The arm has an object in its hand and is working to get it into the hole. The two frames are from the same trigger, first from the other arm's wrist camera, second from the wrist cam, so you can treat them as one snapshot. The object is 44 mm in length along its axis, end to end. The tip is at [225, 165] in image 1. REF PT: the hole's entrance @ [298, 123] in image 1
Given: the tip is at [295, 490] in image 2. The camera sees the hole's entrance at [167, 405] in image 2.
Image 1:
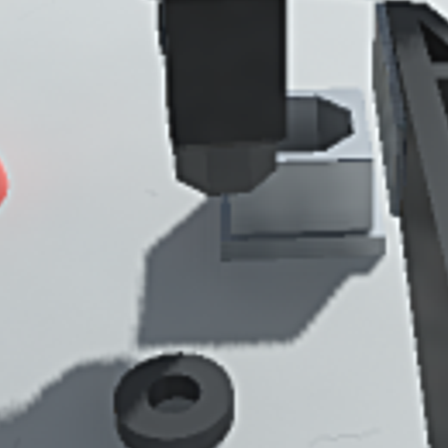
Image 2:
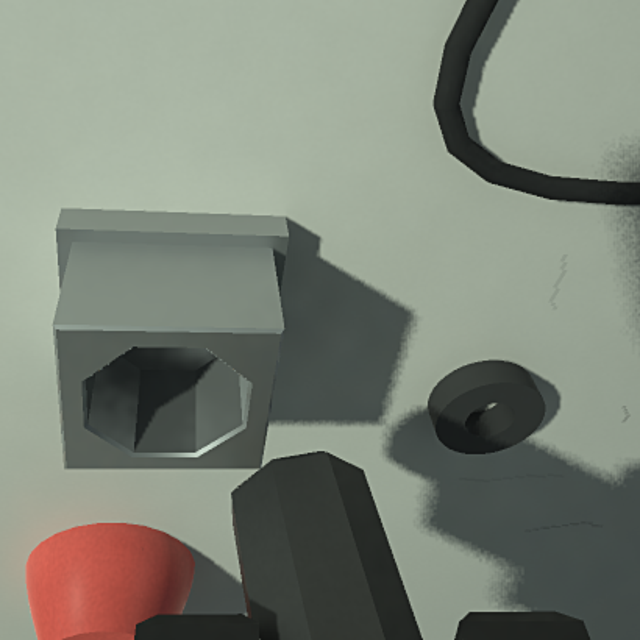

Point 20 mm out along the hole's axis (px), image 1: [297, 27]
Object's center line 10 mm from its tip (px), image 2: [315, 567]
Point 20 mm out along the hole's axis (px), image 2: [160, 574]
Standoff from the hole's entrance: 2.7 mm
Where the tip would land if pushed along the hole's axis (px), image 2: [293, 472]
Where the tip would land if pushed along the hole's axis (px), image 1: [225, 178]
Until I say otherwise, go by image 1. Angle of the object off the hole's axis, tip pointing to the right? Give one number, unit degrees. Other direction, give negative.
0
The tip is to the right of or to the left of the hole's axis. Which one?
Left
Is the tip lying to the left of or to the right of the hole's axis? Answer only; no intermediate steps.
Left
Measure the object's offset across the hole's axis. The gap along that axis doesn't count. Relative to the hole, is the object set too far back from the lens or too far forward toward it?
Too far forward toward the lens, 17.3 mm.
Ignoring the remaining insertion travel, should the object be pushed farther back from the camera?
Yes.
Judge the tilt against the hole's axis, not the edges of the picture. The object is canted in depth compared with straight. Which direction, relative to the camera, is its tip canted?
Away from the camera
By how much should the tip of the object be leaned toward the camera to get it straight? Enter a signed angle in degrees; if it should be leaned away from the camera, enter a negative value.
6°
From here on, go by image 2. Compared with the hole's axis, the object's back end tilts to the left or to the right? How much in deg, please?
6° right
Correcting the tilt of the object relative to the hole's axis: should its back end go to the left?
Yes
